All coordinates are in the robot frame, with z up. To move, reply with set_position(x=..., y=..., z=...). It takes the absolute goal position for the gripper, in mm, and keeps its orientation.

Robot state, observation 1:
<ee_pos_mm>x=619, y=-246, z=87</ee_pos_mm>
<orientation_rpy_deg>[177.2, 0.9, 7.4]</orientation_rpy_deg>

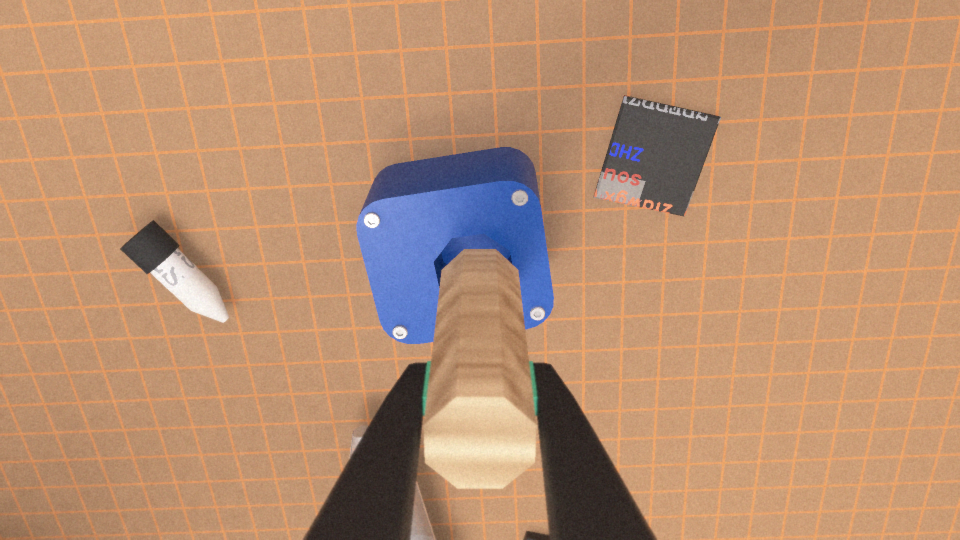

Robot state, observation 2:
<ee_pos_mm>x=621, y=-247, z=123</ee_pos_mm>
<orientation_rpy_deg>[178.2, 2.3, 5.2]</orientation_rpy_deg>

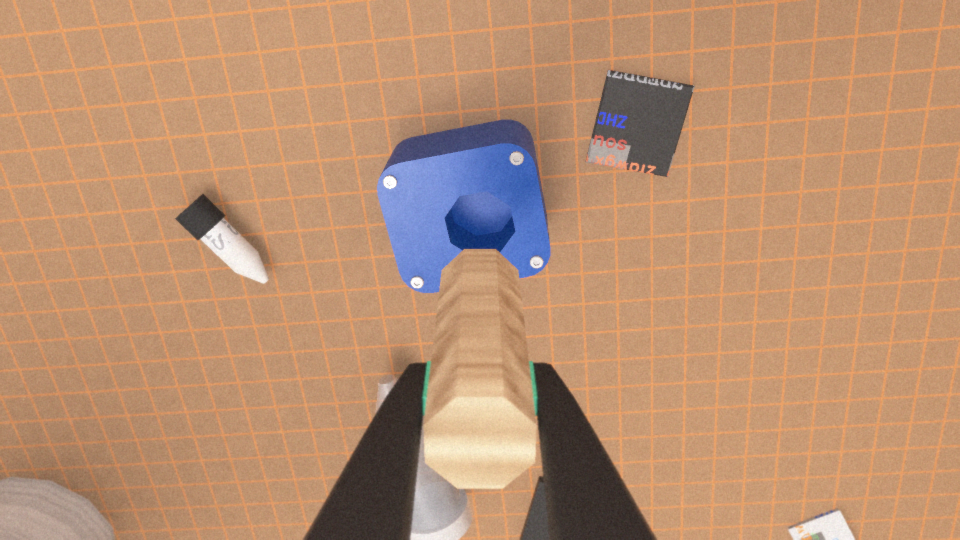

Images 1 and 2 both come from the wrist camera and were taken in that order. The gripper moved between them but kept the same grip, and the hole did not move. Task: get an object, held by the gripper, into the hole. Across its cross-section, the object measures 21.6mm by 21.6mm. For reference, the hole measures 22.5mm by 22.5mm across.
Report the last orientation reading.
[178.2, 2.3, 5.2]
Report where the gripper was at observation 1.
x=619, y=-246, z=87
